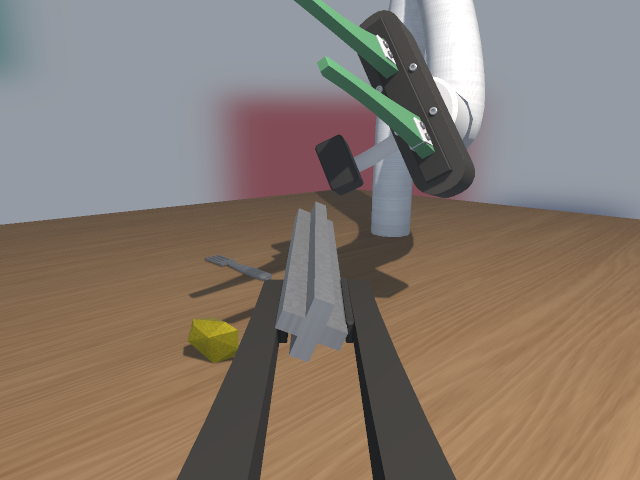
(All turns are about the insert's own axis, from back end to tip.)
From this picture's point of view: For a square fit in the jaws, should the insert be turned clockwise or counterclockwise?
Counterclockwise

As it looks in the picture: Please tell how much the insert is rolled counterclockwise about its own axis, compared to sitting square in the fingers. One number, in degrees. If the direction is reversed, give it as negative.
-22

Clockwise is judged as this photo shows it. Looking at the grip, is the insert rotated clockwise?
Yes
